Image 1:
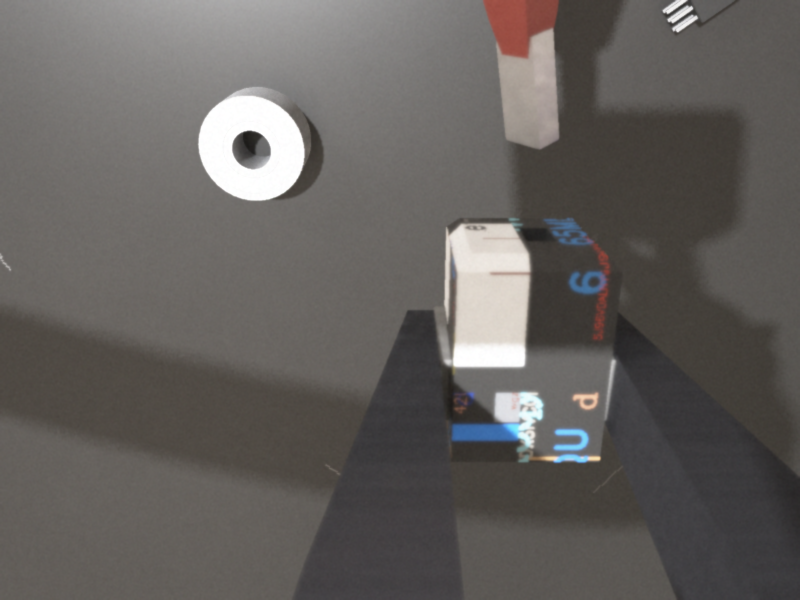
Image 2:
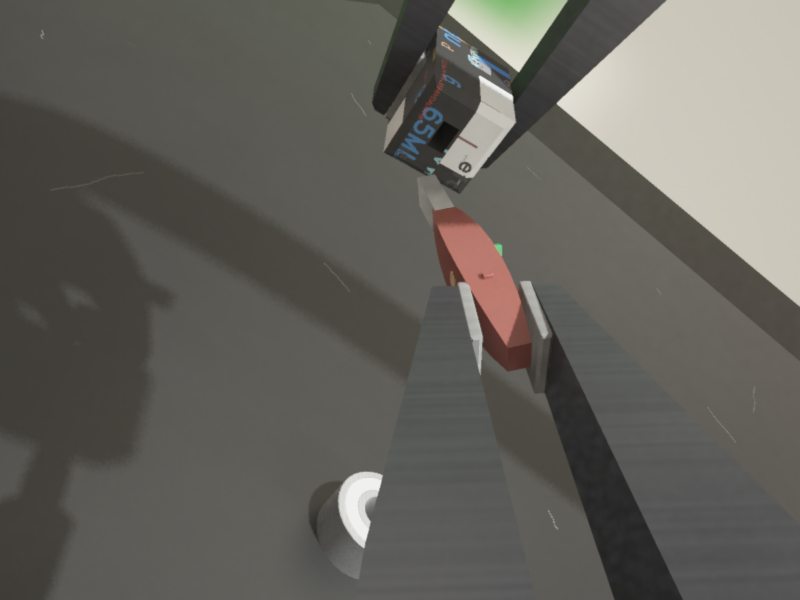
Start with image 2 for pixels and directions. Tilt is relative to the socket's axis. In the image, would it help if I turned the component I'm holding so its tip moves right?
Yes
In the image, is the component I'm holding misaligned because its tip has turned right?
No
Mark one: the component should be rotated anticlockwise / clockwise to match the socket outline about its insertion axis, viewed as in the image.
clockwise
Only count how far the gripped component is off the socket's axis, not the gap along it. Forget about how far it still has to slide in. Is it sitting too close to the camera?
No
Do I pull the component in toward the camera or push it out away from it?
Pull it in toward the camera, 5.6 mm.
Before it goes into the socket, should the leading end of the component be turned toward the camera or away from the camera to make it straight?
toward
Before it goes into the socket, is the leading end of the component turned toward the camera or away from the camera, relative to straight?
away
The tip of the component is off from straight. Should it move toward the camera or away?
toward
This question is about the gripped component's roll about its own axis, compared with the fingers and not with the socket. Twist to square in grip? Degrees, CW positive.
+5°
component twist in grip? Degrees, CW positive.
-5°
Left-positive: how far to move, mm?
-2.9 mm
